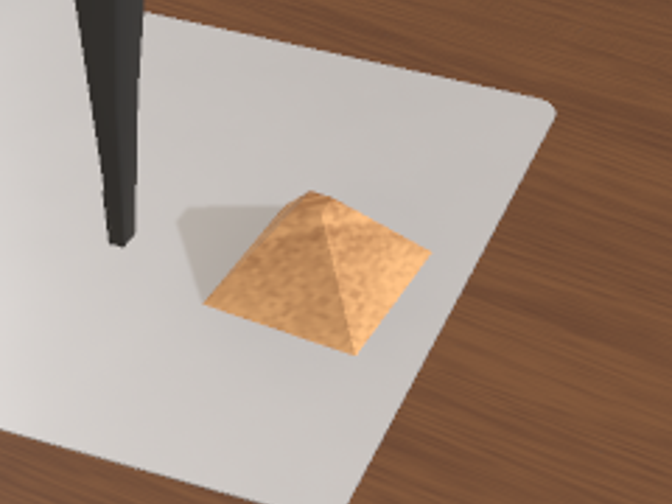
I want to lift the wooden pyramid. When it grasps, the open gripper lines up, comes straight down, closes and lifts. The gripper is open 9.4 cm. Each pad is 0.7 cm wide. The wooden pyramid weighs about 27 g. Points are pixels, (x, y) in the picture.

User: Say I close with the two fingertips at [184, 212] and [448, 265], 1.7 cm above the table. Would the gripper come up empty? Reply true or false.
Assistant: true
